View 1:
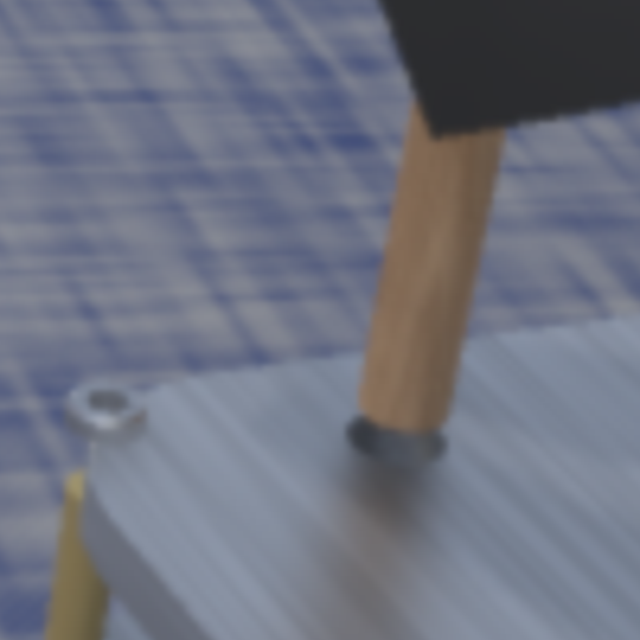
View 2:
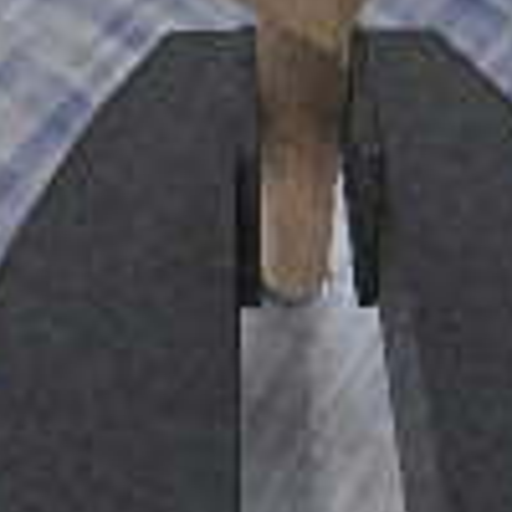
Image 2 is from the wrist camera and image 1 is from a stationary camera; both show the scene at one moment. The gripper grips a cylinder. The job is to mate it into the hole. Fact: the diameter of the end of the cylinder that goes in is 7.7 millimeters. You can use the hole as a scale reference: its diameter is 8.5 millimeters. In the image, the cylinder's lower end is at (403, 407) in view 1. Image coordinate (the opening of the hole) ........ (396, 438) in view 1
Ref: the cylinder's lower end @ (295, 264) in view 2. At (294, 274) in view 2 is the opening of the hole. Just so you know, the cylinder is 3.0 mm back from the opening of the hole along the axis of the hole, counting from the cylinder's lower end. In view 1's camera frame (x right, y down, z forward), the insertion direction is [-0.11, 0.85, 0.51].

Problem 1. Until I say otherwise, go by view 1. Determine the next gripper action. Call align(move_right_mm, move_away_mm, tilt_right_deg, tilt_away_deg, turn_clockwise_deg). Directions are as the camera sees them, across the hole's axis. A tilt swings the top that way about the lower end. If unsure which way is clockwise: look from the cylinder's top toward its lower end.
align(0.0, 0.0, 0, 0, 0)
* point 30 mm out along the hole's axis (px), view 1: (459, 109)
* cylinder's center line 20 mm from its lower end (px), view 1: (445, 189)
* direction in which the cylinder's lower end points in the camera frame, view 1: [-0.11, 0.85, 0.51]
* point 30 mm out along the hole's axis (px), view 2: (298, 157)
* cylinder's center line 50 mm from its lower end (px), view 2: (303, 36)
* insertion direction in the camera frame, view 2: [0.01, 0.47, 0.88]
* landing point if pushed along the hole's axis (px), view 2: (294, 274)
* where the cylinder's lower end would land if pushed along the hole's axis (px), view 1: (397, 438)
